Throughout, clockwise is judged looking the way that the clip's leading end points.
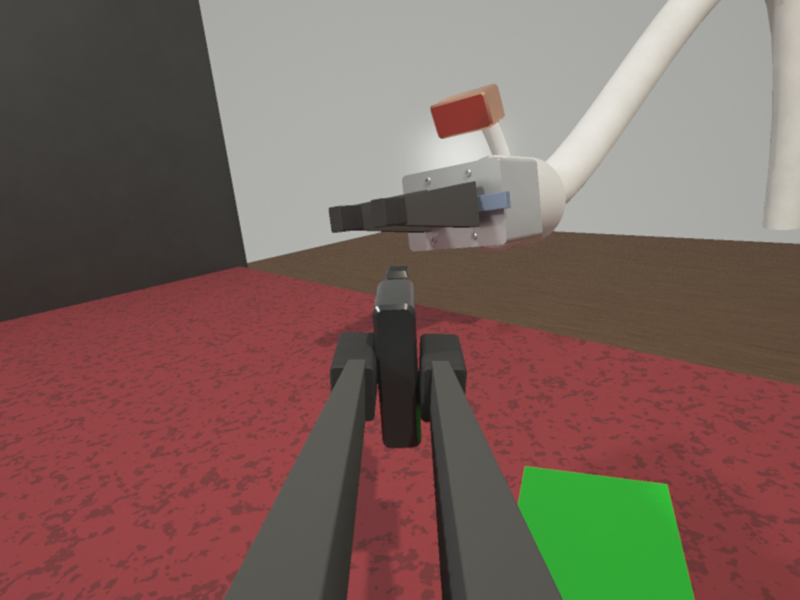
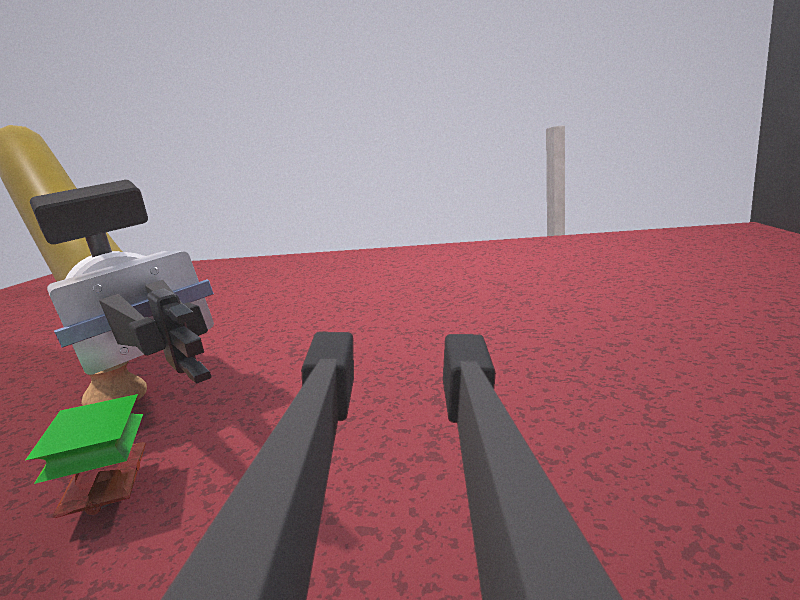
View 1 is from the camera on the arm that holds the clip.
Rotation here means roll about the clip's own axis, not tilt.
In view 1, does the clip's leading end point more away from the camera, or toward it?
Away
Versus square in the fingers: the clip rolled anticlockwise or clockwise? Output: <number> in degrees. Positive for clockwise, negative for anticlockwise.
-4
